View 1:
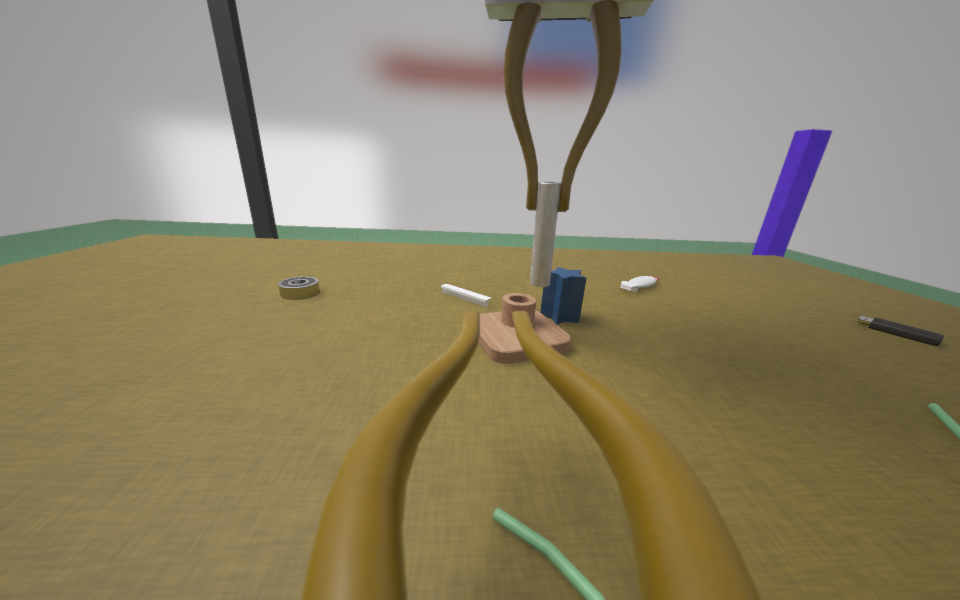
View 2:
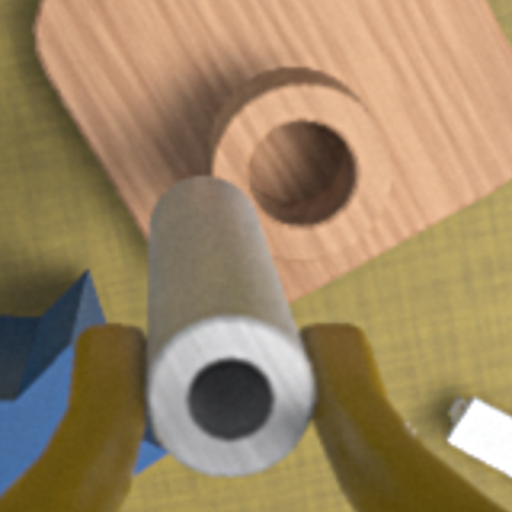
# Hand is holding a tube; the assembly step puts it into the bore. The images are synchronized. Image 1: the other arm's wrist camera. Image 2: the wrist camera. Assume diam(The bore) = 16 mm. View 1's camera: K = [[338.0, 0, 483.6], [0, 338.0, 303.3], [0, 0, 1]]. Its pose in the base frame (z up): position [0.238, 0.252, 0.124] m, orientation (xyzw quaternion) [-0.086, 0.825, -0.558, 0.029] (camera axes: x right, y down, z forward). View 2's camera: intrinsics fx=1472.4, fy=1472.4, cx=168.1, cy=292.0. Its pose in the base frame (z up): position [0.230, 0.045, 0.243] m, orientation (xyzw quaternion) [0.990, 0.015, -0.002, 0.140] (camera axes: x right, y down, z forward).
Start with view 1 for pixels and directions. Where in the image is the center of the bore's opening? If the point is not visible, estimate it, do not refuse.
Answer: [519, 298]
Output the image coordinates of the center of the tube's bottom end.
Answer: [539, 283]
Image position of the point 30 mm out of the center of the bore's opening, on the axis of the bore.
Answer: [522, 261]
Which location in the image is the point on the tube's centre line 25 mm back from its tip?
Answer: [542, 252]
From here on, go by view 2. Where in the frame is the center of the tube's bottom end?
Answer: [203, 230]
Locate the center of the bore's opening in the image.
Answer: [301, 174]
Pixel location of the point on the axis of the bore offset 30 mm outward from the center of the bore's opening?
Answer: [320, 221]
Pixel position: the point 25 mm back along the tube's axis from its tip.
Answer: [210, 271]
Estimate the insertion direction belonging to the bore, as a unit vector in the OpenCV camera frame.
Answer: [0.01, -0.28, 0.96]
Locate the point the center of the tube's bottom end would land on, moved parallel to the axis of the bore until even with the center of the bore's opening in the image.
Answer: [202, 211]
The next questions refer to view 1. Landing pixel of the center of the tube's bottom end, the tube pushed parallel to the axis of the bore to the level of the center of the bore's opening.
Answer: [538, 298]
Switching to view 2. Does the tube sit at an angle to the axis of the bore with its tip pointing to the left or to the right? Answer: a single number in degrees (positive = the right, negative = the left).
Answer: -1
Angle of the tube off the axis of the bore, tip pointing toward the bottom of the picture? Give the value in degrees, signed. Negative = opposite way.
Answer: +2
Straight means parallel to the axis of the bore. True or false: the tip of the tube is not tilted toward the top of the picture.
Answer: True
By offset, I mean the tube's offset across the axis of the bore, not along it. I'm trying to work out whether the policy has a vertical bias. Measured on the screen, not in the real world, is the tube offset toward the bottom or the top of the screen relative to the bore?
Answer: Bottom
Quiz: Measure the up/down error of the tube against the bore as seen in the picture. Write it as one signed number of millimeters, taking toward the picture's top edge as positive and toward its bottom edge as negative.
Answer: -5.5 mm
